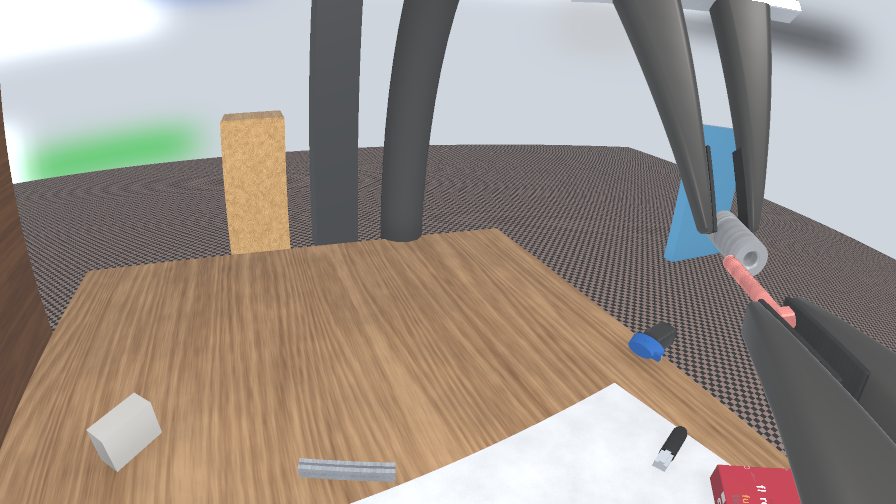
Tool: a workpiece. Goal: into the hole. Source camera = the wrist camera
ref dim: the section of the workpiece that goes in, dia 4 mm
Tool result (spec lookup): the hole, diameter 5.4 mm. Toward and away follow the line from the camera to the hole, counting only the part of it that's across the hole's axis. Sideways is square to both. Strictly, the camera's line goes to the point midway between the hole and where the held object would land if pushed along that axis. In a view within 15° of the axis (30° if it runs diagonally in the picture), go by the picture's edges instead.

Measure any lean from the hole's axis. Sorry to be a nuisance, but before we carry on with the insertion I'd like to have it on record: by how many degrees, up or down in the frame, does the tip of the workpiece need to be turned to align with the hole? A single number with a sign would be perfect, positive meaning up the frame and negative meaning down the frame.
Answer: +2°
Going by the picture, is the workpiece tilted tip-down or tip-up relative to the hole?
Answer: tip-down
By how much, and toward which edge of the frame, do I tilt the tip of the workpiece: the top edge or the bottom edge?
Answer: 2° toward the top edge
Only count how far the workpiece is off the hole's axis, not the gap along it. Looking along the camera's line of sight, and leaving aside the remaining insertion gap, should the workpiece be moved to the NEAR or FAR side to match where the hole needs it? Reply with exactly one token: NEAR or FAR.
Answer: FAR
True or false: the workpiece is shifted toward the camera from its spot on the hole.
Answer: True
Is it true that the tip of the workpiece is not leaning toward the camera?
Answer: No
